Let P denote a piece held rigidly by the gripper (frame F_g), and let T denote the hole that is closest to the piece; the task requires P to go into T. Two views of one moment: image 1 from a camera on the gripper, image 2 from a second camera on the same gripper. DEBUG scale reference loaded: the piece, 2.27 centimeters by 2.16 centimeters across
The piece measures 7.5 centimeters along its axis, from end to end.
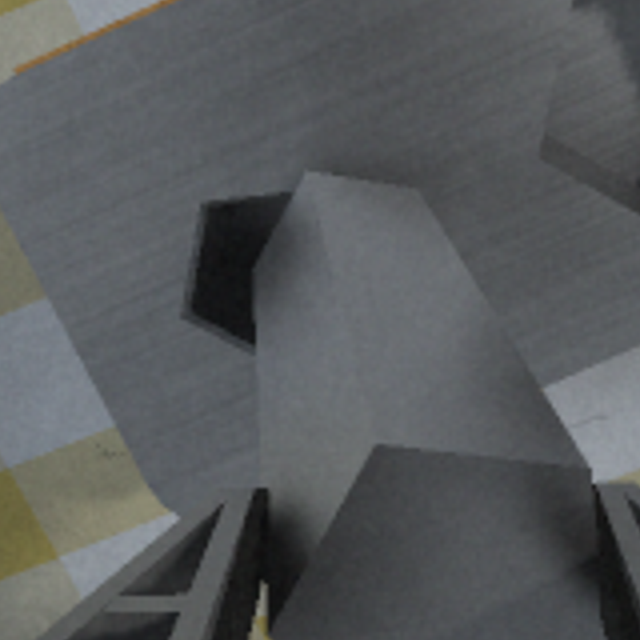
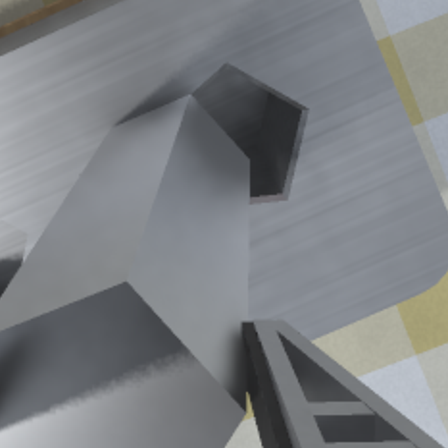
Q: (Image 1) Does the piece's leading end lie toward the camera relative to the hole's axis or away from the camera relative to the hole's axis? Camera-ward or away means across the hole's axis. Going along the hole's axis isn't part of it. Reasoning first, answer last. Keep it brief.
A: Image 1: tip at (348, 253), hole at (273, 276)
Image 2: tip at (175, 165), hole at (234, 142)
Let g be the gap along the axis, d the offset away from image 1's camera, and s the offset to the right in image 1
s ≈ 8.3 mm
In image 1 it looks -5.8 mm out along the axis: 0.32 g + 0.95 d - 0.08 s = -5.8
In image 2 it looks -0.6 mm out along the axis: 0.28 g - 0.71 d - 0.64 s = -0.6
Solving: g = 1.7 mm, d = -6.0 mm
=> Toward
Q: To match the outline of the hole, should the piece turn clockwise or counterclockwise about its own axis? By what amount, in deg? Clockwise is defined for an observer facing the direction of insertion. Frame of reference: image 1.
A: 18° counterclockwise
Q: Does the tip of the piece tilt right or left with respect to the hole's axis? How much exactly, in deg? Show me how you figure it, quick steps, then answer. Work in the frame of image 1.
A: Tip at (348, 253)
50 mm back along its center line: (401, 424)
If it were straight, that would be at (316, 420)
The difference has a component of 82.9 px right
At about 11.83 px/mm, that's 82.9 / 11.83 = 7.0 mm
Its tail end leans asin(7.0 / 50) = 8° that way, so its tip points left
=> 8° left
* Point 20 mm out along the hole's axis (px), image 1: (252, 330)
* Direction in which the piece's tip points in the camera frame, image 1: [-0.17, -0.17, 0.97]
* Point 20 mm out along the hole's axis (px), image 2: (252, 179)
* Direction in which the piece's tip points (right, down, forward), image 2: [0.13, -0.12, 0.98]
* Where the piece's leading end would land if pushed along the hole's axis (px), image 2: (174, 162)
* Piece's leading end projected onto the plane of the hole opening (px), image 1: (348, 249)
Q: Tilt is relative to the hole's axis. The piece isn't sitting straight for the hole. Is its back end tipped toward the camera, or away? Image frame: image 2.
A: Toward
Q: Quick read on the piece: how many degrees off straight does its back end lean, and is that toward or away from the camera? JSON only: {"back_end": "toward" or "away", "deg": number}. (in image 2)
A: {"back_end": "toward", "deg": 3}
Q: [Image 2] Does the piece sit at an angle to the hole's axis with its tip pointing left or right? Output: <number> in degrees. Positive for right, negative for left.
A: +7
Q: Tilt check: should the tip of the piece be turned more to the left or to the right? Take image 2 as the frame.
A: left
